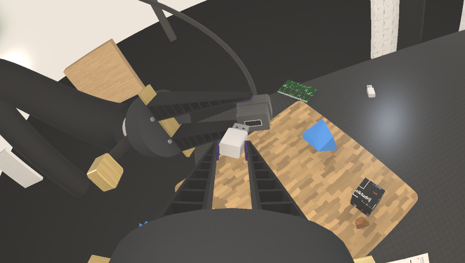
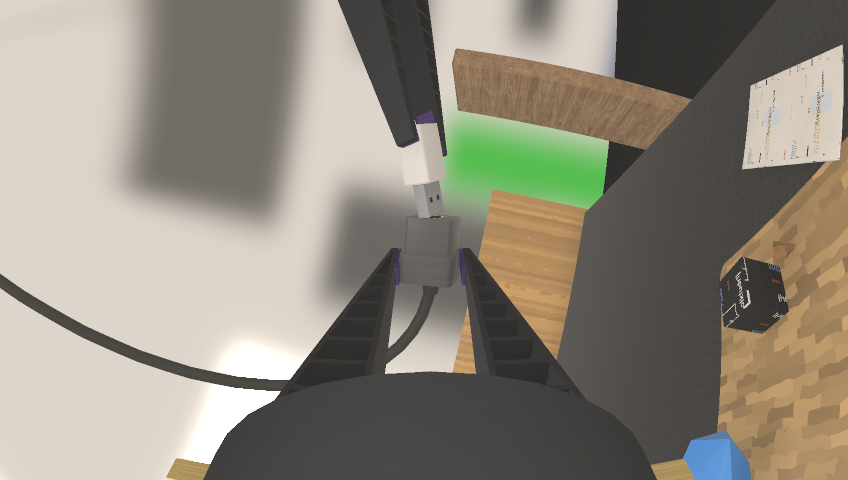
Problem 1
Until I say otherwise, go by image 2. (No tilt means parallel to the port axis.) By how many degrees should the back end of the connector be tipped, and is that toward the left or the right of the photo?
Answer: 13°, toward the right.
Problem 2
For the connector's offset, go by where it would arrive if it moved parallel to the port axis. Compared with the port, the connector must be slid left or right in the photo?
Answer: Right
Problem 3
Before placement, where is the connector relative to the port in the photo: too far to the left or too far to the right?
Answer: It's too far to the left.
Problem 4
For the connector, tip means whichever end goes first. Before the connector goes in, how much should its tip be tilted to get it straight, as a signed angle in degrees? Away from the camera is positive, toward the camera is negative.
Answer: -4°
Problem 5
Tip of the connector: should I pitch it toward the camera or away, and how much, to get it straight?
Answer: Toward, 4°
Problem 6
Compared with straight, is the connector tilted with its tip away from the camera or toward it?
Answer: It's tilted with its tip away from the camera.
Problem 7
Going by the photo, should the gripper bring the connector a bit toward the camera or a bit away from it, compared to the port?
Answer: A bit away from the camera, 9.1 mm.
